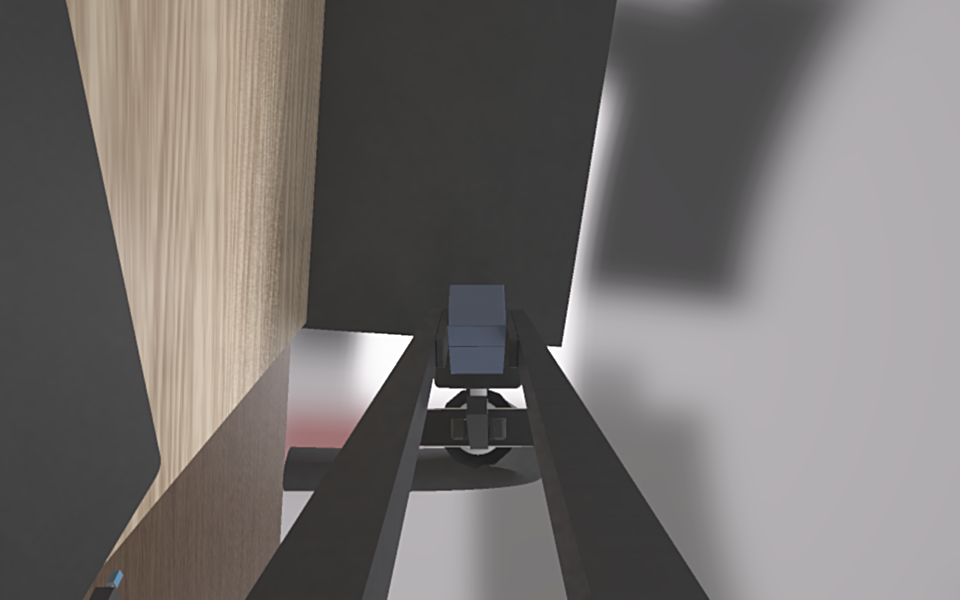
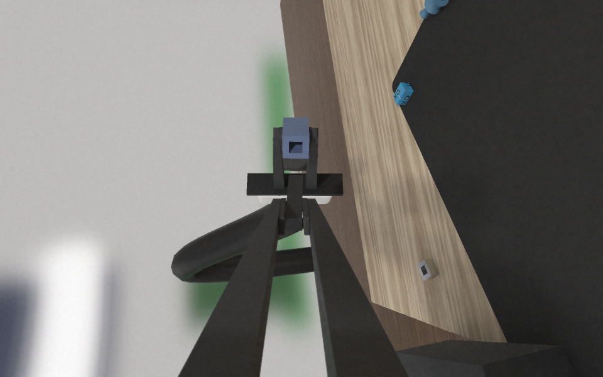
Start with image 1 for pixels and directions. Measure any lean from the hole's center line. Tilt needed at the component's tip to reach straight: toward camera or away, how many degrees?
Away, 5°
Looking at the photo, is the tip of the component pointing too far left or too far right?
It's pointing too far left.
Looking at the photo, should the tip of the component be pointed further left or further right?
It should be pointed further right.
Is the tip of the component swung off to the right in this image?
No.
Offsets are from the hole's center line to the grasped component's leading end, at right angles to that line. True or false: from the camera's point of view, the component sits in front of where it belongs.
True
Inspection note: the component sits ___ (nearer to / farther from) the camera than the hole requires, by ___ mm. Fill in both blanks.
Nearer to, 3.4 mm
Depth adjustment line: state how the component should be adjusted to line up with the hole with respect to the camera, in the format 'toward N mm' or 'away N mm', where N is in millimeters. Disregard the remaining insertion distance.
away 3.4 mm
